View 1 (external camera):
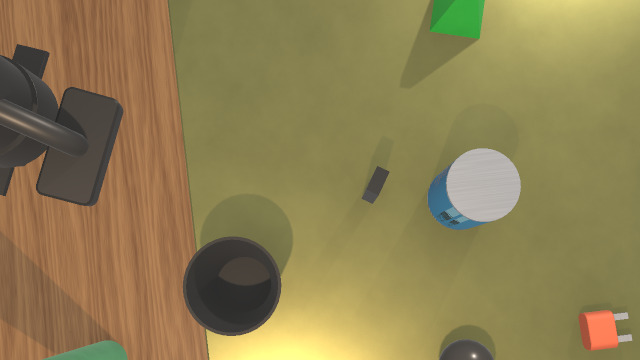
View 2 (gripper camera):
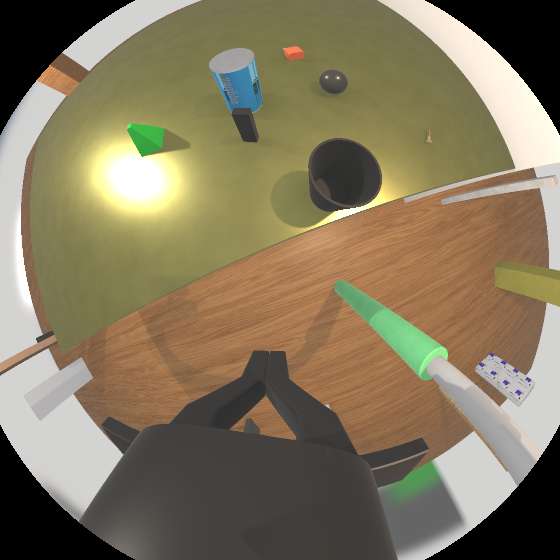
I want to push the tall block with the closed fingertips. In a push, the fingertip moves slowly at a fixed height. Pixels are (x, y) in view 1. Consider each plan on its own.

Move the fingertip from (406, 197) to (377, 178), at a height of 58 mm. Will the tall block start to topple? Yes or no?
Yes

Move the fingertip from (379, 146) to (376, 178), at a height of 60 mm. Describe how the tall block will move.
It starts to tip over.
